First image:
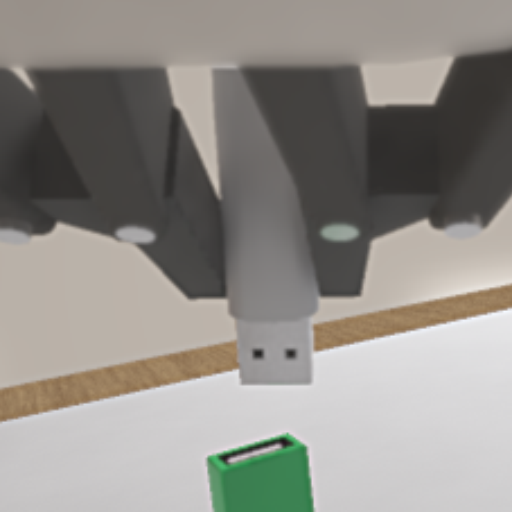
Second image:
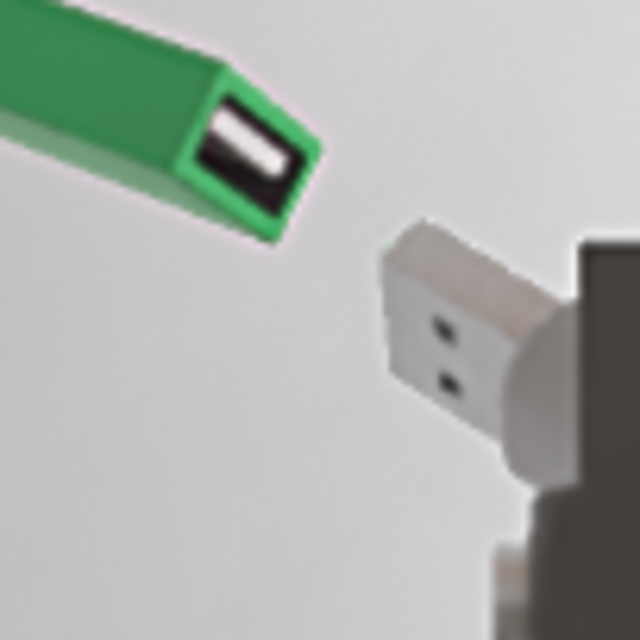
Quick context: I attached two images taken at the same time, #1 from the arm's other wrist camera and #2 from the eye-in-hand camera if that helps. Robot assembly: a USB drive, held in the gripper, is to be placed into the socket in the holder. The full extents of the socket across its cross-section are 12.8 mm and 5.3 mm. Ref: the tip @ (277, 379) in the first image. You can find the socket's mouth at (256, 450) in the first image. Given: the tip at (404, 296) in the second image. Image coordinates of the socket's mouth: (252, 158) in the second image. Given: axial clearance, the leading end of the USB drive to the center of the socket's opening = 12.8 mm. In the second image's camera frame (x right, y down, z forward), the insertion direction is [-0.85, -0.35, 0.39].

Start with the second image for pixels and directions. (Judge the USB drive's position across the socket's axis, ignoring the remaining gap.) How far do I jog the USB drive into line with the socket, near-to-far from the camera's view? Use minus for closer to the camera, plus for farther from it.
-3.0 mm
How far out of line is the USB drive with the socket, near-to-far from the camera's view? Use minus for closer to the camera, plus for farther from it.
+3.0 mm
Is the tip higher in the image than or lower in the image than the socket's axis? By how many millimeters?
lower, 4.9 mm
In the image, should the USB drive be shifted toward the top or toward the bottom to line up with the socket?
Toward the top
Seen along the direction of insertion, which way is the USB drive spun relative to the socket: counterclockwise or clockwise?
It's spun clockwise.
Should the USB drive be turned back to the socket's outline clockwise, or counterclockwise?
counterclockwise
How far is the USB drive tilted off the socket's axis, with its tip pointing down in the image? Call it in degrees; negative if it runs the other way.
-9
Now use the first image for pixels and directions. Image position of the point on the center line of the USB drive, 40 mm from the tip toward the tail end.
(264, 139)
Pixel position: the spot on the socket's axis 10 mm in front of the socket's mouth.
(249, 394)
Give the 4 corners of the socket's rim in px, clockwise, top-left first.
(215, 456), (284, 436), (296, 444), (226, 465)
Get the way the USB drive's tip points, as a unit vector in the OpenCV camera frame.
[0.01, 0.95, 0.31]
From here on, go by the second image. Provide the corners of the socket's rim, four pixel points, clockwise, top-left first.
(224, 87), (311, 156), (278, 223), (189, 161)
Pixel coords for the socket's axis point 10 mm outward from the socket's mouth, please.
(375, 205)
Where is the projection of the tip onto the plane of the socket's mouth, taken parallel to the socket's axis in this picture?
(249, 234)
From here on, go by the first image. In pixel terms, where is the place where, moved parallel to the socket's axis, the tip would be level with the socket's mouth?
(286, 452)
